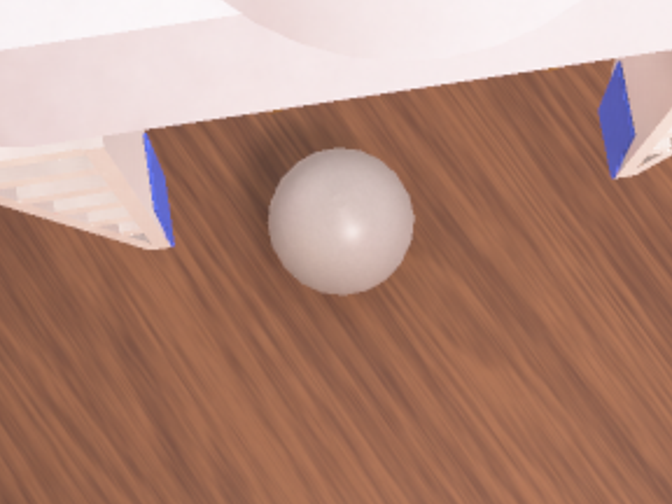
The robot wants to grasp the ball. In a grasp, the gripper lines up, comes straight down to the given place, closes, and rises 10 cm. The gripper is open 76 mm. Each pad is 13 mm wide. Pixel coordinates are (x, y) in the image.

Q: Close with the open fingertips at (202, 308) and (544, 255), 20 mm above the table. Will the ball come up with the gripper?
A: No.
